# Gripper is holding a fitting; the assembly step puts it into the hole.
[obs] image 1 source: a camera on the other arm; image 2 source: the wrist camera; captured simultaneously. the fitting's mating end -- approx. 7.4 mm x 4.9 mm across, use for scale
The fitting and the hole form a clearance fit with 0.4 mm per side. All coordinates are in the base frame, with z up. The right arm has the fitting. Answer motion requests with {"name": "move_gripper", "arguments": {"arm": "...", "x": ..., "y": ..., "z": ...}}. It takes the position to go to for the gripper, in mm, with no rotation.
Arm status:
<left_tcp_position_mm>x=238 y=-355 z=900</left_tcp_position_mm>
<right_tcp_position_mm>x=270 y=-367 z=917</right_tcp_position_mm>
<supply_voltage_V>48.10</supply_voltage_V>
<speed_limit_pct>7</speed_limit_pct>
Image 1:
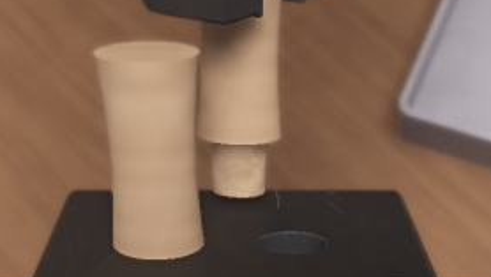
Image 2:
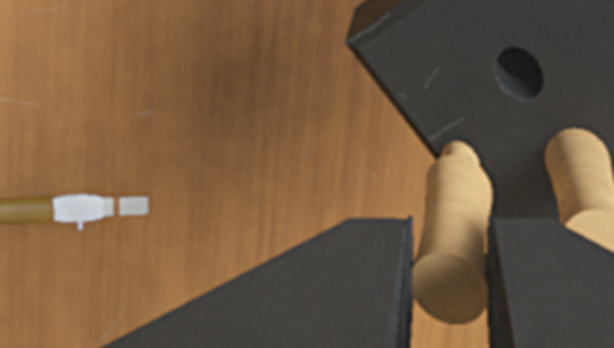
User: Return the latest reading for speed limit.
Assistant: 7%
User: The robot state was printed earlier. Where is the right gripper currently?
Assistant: x=270 y=-367 z=917
